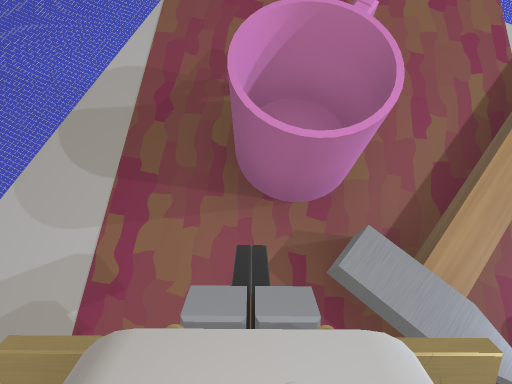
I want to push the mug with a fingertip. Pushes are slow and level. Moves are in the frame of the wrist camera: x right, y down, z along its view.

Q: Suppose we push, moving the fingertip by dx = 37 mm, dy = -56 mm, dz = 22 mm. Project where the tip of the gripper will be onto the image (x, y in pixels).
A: (329, 140)

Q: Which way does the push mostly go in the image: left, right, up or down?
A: up

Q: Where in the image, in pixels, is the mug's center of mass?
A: (305, 111)

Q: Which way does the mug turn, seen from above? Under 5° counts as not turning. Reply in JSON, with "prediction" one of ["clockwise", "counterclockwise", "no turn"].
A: {"prediction": "counterclockwise"}

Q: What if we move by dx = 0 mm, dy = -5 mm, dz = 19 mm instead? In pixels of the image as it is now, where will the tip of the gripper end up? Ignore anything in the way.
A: (251, 248)

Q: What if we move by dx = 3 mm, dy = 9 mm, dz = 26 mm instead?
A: (257, 273)

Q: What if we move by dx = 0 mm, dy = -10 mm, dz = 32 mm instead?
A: (252, 235)

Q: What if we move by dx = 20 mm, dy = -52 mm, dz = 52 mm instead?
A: (288, 156)
